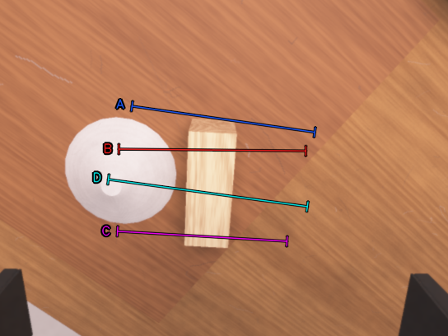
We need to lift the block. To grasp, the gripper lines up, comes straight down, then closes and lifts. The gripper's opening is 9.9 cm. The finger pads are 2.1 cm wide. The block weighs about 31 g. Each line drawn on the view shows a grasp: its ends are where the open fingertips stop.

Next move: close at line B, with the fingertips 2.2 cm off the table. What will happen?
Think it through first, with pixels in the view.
Open fingertips: (118, 149) and (305, 150)
Way in: clear.
The fingers overlap it by 1.2 cm from their tips.
Width at the pads: 2.4 cm
Once gripped, the pads press on it head-on.
Weight: about 31 g
Center of mass: (209, 181), 2.0 cm horizontally from the middle of where it's gripped
The pads can hold that.
Answer: It's held firmly, and lifts cleanly.
